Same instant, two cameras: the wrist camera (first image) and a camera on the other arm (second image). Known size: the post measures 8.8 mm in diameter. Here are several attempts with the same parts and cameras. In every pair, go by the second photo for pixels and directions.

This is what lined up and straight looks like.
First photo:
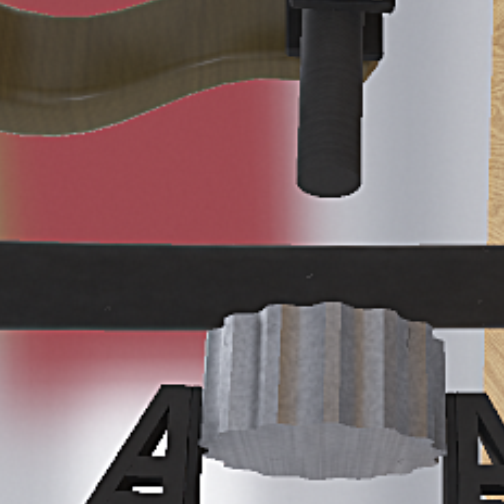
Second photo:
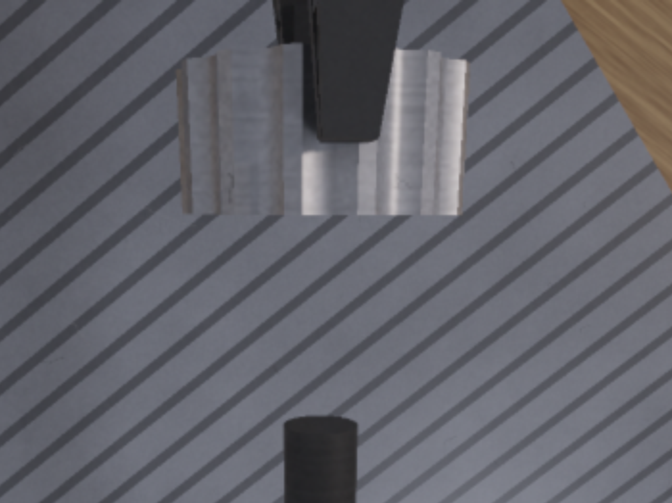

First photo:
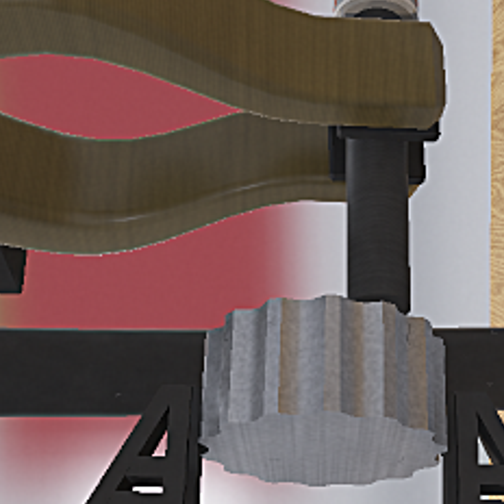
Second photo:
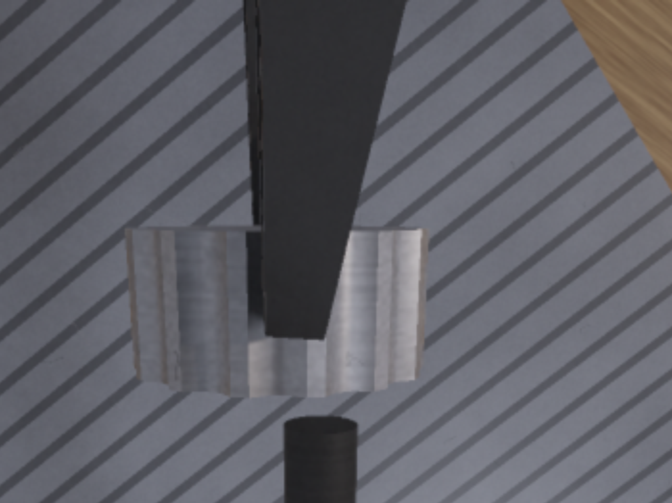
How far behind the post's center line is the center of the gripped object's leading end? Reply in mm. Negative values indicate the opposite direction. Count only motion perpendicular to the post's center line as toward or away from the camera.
-8

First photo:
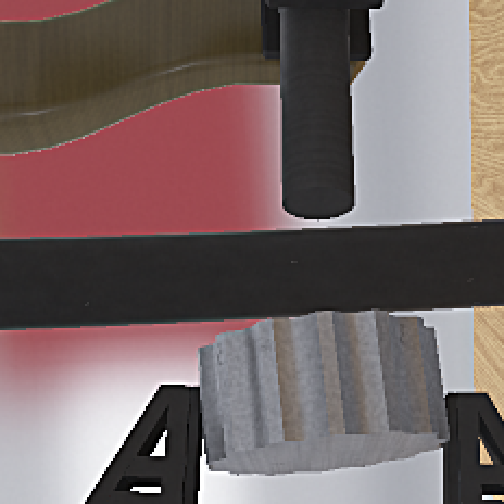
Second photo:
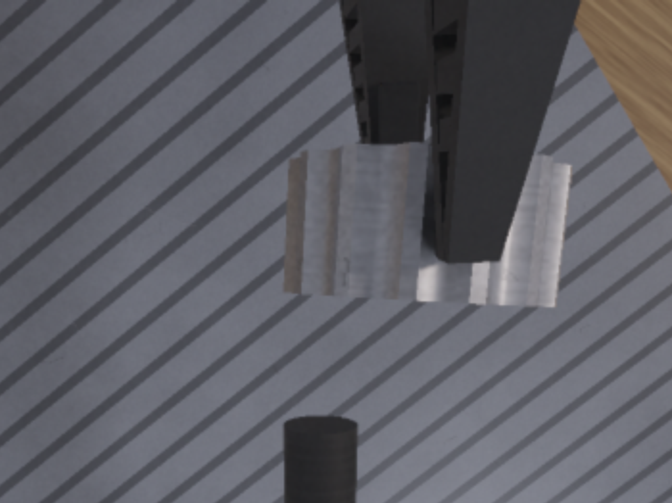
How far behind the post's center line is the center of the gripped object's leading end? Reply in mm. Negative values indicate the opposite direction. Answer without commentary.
1
